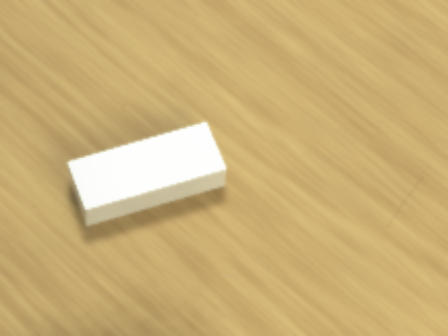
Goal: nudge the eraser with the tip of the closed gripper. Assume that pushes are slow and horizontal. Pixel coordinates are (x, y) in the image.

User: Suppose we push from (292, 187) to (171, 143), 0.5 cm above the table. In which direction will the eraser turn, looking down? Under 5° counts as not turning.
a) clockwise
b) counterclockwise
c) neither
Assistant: b
